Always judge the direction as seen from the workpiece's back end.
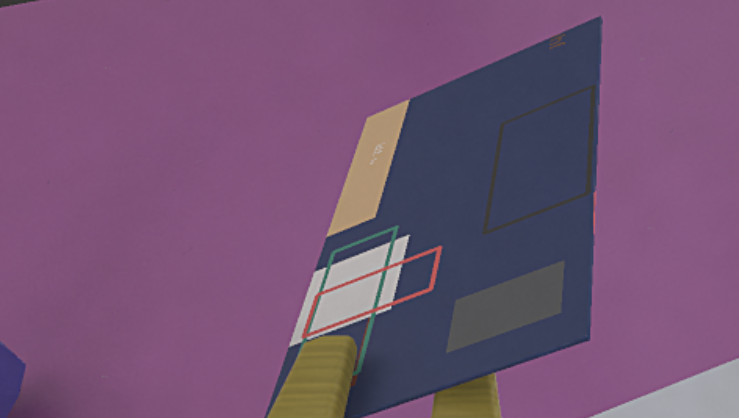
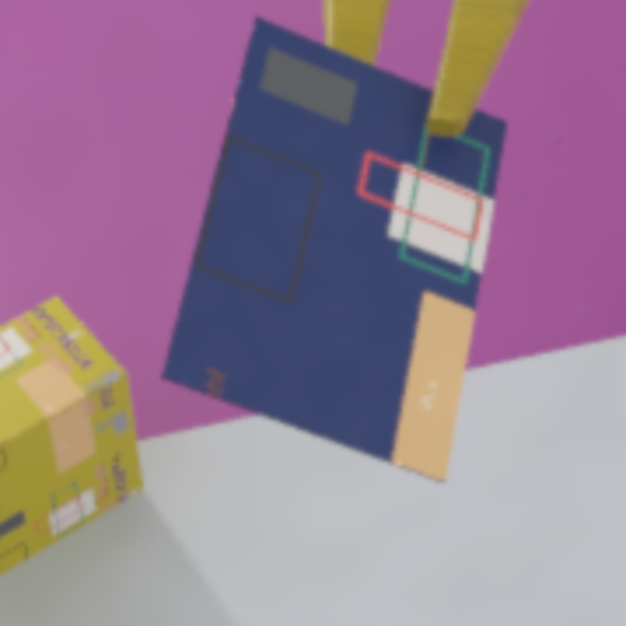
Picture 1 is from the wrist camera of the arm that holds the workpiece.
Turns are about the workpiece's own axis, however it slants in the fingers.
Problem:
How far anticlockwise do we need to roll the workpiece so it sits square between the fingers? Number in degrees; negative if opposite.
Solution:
-23
